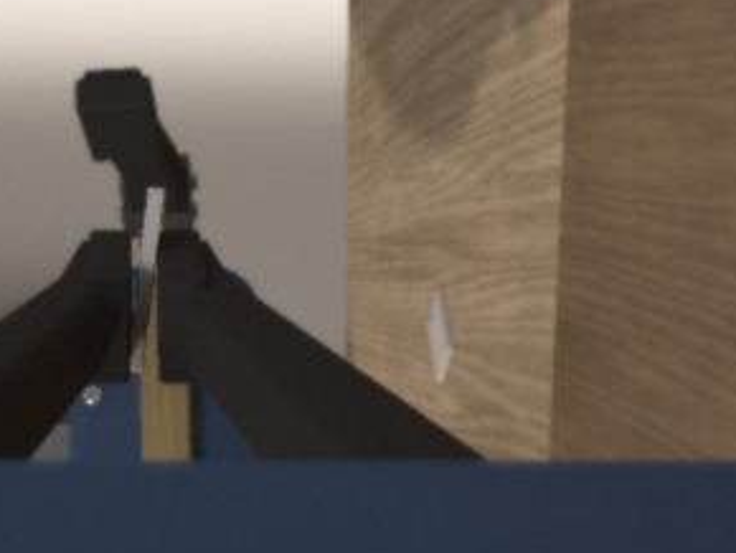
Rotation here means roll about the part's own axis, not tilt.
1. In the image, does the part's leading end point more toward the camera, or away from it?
away

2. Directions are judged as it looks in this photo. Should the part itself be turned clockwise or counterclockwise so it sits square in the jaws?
counterclockwise

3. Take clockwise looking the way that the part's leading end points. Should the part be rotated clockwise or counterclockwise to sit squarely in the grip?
counterclockwise
